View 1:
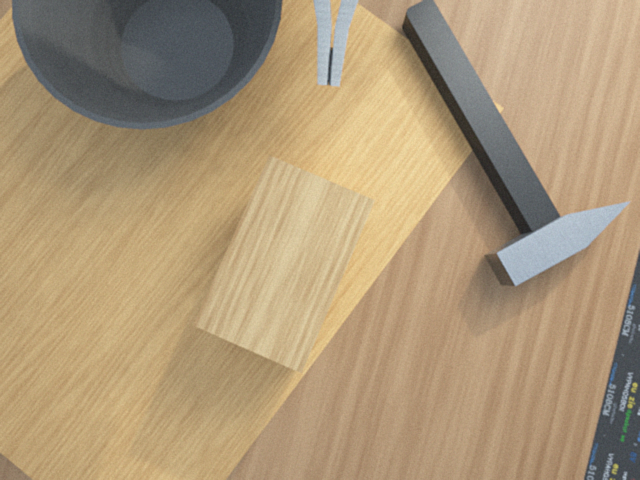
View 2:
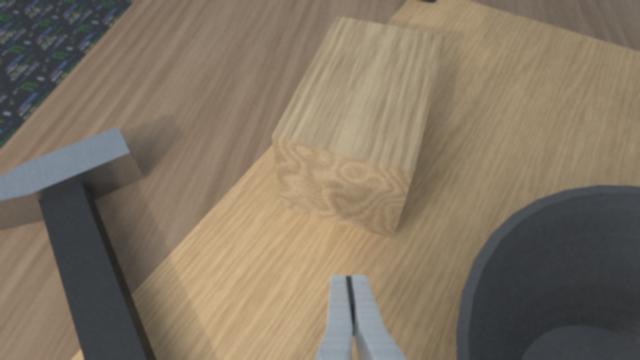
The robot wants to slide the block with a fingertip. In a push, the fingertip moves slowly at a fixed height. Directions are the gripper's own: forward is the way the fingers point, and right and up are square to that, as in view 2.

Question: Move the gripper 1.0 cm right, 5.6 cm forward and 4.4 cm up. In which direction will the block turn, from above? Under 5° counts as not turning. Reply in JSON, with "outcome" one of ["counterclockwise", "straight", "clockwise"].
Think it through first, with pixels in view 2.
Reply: The push goes from (347, 289) to (363, 133).
In view 2, it goes mostly up.
The center of mass is at (363, 121). Projected to the push's height, it's at (367, 92).
The push's line passes through the center of mass.
Pushing up, through the center of mass, slides it with almost no turn.
Answer: {"outcome": "straight"}

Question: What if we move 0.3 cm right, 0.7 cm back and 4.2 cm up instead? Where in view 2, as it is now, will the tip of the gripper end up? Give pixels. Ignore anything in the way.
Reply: (363, 170)

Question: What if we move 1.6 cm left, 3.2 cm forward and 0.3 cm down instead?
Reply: (303, 255)

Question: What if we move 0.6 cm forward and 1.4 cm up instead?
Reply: (347, 241)

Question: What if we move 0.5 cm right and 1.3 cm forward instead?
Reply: (358, 270)

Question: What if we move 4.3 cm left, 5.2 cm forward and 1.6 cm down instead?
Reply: (246, 261)

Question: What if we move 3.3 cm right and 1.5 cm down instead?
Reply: (445, 331)

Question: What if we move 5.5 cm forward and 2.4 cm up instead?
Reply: (340, 179)
